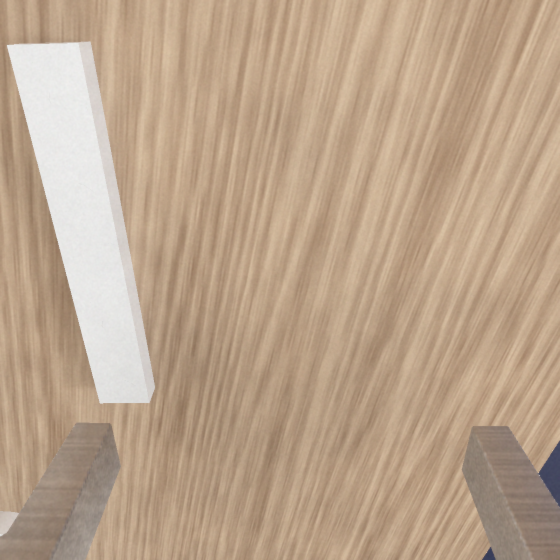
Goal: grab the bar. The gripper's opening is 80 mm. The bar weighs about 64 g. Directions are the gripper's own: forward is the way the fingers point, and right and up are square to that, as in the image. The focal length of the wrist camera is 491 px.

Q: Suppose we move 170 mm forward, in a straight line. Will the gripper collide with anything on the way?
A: Yes

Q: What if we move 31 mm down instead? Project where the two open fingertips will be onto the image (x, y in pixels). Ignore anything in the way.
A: [136, 532] and [445, 535]

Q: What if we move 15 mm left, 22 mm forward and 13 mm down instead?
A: [96, 420] and [379, 422]

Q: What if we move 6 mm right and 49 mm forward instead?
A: [184, 327] and [437, 328]
